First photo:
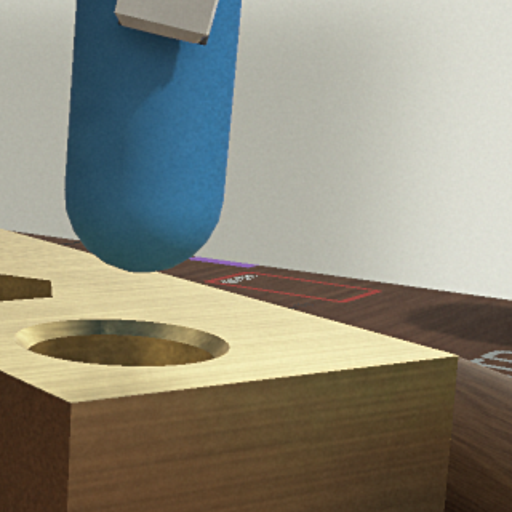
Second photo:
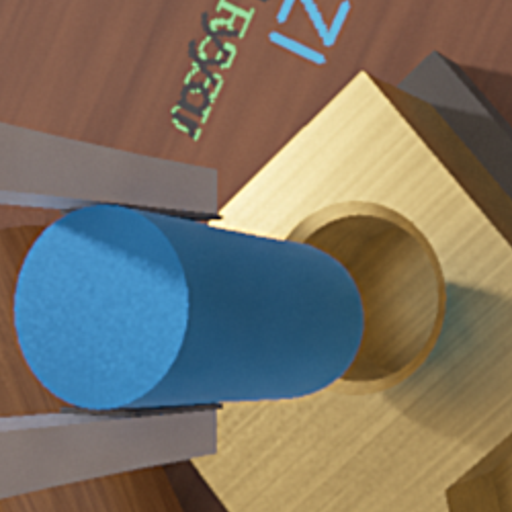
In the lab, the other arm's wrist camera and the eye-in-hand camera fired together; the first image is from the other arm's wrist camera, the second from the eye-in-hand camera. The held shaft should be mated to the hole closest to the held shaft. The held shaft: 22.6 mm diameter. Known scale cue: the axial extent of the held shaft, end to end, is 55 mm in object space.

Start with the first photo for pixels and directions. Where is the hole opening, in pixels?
[121, 341]

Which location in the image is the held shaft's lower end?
[137, 269]

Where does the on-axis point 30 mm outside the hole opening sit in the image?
[130, 130]

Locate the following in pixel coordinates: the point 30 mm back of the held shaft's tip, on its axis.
[154, 59]

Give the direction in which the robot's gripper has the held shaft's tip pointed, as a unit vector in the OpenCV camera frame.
[-0.05, 0.97, 0.24]

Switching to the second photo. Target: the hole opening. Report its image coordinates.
[353, 298]

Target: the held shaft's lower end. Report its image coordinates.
[319, 322]

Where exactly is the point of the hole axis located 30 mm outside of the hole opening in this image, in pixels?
[268, 295]

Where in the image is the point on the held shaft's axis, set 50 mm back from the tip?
[125, 308]

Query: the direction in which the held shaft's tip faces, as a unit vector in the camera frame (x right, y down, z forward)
[0.33, 0.03, 0.94]

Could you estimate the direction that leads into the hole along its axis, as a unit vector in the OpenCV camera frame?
[0.30, -0.01, 0.95]

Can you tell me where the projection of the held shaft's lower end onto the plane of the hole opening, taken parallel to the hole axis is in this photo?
[344, 322]

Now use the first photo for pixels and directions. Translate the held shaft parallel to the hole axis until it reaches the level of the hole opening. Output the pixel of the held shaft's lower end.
[134, 336]

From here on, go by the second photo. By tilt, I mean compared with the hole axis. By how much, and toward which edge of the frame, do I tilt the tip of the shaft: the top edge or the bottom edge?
2° toward the top edge

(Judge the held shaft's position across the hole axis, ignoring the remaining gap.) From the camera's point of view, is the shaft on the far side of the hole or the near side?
The far side

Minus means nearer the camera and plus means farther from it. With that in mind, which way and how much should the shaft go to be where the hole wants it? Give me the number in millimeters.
-1.5 mm

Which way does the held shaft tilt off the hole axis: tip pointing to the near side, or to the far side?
Near side

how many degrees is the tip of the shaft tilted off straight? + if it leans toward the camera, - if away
+2°

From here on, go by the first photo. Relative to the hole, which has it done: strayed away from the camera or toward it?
away
